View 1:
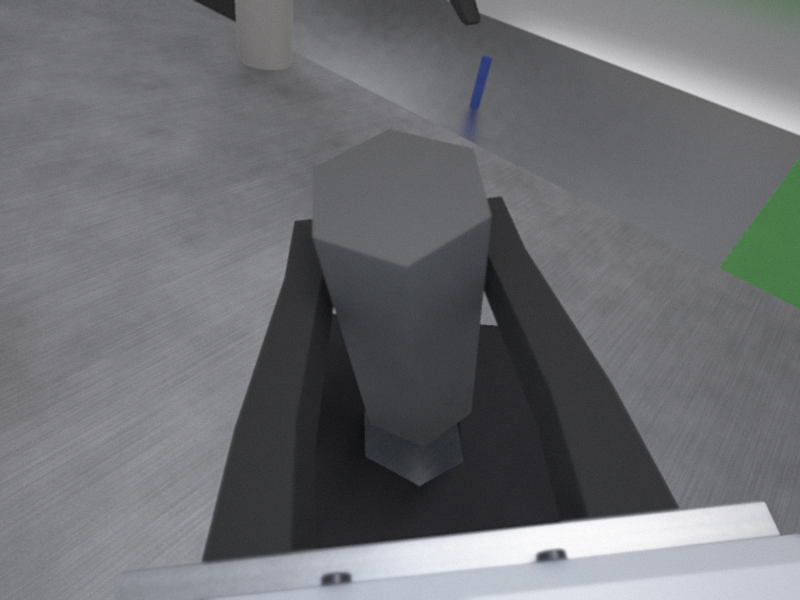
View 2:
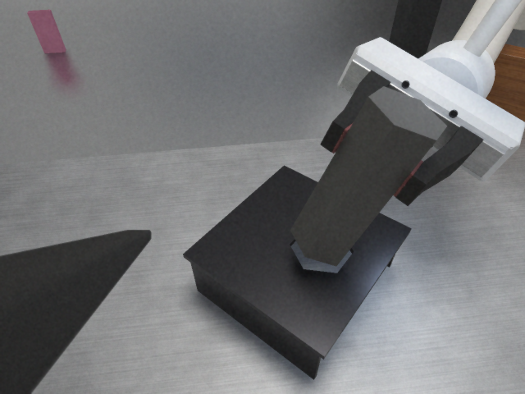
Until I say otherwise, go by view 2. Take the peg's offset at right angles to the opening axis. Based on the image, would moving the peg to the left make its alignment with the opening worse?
Yes
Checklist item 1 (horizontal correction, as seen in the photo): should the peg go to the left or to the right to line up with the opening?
Right
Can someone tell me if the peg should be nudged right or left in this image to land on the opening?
It should be nudged right.
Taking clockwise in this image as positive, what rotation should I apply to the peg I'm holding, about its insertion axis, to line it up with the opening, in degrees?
+2°
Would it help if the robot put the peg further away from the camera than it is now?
Yes
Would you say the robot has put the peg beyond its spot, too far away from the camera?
No
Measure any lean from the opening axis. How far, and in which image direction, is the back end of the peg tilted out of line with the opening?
18° to the right
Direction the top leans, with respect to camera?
Away from the camera.
